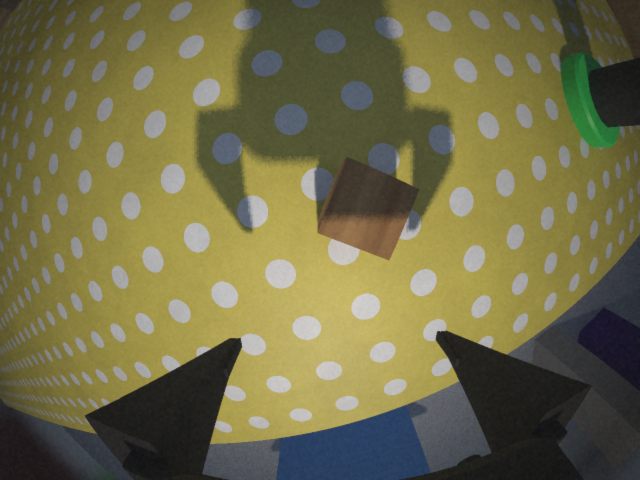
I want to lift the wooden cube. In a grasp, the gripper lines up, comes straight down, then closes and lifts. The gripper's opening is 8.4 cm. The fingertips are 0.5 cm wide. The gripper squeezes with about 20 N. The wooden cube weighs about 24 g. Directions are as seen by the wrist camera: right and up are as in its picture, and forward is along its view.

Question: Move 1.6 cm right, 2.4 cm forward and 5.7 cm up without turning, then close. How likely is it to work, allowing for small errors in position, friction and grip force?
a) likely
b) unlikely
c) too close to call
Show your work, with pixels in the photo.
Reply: Open fingertips: [284, 210] and [446, 211]
Their height above the table: 1.7 cm
Way in: clear.
The fingers overlap it by 1.7 cm from their tips.
Width at the pads: 3.7 cm
Once gripped, the pads press on it about 20° from head-on.
Weight: about 24 g
Center of mass: [362, 206], 0.2 cm horizontally from the middle of where it's gripped
The pads can hold that.
Answer: a

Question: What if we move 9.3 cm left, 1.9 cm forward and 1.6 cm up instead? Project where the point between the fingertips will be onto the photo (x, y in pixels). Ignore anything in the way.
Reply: [163, 288]
